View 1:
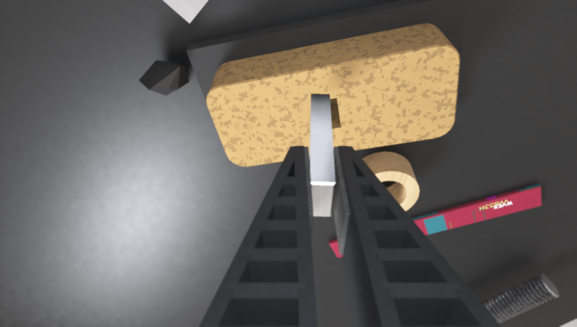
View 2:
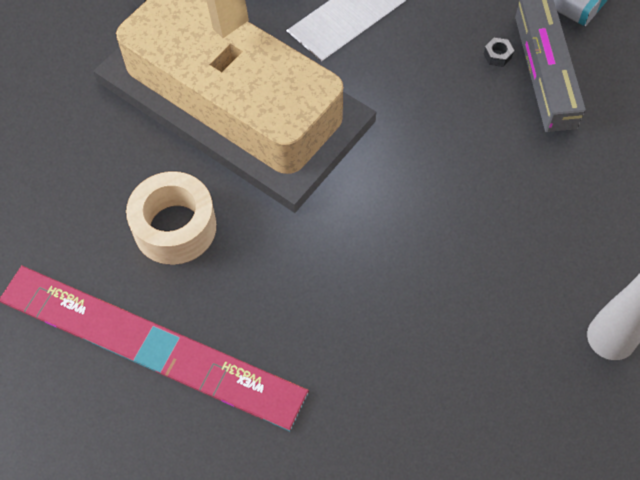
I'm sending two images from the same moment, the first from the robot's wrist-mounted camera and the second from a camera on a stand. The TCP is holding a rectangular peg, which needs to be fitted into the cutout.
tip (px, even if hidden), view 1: (319,109)
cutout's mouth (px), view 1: (330,114)
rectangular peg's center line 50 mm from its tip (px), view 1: (321,193)
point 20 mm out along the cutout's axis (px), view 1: (333,139)
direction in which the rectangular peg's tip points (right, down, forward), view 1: [0.05, -0.66, 0.75]
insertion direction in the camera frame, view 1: [0.02, -0.63, 0.78]
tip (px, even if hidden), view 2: (231,25)
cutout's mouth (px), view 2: (226,58)
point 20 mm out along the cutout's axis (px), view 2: (221,30)
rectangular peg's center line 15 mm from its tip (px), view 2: (226,4)
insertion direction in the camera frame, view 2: [0.01, 0.46, 0.89]
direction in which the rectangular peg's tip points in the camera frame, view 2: [0.06, 0.46, 0.88]
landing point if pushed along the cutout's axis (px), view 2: (233,40)
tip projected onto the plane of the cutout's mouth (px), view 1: (318,96)

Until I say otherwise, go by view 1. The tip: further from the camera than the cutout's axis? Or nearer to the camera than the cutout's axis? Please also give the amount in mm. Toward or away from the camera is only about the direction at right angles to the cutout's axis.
nearer, 9.9 mm

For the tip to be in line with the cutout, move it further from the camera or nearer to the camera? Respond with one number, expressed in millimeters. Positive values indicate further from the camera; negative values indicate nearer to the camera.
9.9

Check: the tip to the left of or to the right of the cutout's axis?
left

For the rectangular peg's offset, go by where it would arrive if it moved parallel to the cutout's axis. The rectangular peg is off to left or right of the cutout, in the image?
Left

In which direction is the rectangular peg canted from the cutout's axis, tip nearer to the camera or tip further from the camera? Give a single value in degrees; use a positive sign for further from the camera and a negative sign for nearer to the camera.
-2

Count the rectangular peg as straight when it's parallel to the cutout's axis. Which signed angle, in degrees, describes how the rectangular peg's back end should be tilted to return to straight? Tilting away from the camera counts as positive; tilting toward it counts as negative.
-2°

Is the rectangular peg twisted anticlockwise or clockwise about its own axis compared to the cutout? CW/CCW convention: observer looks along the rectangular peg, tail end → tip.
clockwise

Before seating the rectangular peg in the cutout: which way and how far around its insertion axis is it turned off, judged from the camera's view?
clockwise 12°

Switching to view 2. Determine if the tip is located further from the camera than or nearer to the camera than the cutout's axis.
further
